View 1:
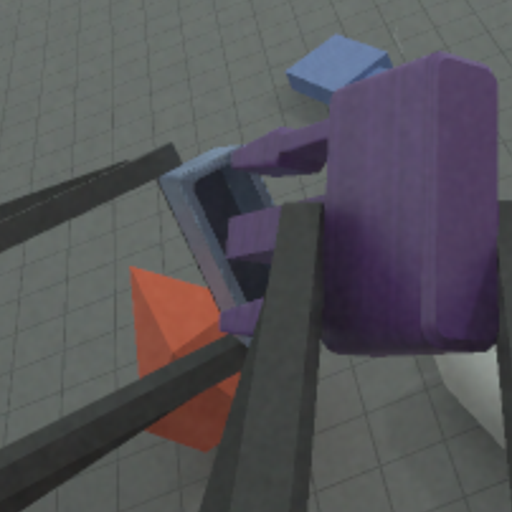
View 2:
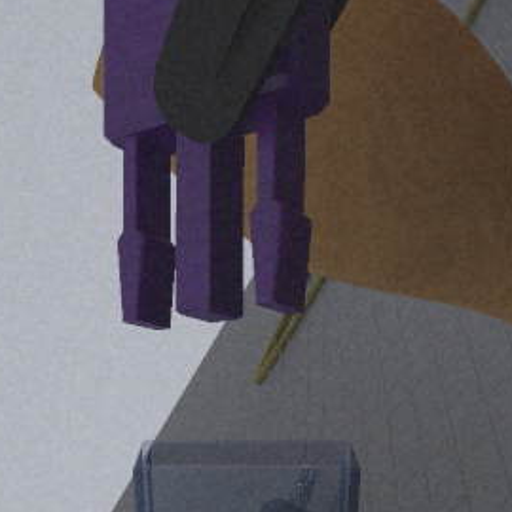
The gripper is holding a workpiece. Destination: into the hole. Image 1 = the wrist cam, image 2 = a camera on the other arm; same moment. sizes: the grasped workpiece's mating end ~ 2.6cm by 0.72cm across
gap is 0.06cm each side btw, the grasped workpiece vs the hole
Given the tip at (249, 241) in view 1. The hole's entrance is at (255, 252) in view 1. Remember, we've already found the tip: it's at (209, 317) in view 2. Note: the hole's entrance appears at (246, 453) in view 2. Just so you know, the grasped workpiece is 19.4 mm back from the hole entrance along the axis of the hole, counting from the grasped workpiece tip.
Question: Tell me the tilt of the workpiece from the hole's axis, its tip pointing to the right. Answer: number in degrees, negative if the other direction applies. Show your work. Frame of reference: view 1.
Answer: Tip at (249, 241)
30 mm back along its center line: (392, 212)
If it were straight, that would be at (306, 260)
The difference has a component of 91.5 px to the right
At about 9.02 px/mm, that's 91.5 / 9.02 = 10.1 mm
Its tail end leans asin(10.1 / 30) = 20° that way, so its tip points to the left
=> -20
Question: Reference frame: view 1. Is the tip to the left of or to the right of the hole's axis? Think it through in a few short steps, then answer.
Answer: Tip at (249, 241), hole at (255, 252)
Gap along the axis ≈ 19.4 mm
Pushed straight in, it lands at (224, 233)
Its miss has a component of 31.1 px to the left
Scale that way ≈ 6.68 px/mm
Offset = 31.1 / 6.68 = 4.7 mm
=> left
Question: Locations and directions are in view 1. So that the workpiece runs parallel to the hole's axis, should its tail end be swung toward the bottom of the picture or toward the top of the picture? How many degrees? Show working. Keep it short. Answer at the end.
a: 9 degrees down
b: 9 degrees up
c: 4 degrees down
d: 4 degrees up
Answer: Tip at (249, 241)
30 mm back along its center line: (392, 212)
If it were straight, that would be at (306, 260)
The difference has a component of 45.6 px toward the top of the picture
At about 9.5 px/mm, that's 45.6 / 9.5 = 4.8 mm
Its tail end leans asin(4.8 / 30) = 9° that way, so its tip points toward the bottom of the picture
=> a
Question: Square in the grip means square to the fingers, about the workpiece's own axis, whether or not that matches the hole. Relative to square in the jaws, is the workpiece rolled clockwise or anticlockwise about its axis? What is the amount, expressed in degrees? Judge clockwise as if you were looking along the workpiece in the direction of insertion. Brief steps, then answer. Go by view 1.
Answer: Across its tip, its midline runs from (243, 334) to (256, 154)
Square in the fingers, that would run from (247, 334) to (252, 154)
So it's rolled about 3° clockwise
=> clockwise, 3 degrees
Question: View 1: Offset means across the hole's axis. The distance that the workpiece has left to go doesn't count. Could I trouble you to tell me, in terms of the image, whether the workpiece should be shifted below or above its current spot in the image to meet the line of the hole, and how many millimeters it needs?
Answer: Below, 2.8 mm
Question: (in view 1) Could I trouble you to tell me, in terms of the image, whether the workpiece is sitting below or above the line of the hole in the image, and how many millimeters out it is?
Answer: Above, 2.8 mm
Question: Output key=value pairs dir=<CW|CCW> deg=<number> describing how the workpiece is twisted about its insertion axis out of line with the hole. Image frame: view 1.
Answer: dir=CW deg=34
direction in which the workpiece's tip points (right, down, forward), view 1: [-0.61, 0.23, 0.76]
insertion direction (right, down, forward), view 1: [-0.31, 0.09, 0.95]
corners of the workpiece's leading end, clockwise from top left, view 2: (121, 322), (273, 301), (305, 312), (157, 330)
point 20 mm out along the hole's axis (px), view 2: (246, 308)
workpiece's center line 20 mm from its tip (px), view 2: (210, 156)
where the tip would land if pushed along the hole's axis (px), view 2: (212, 461)
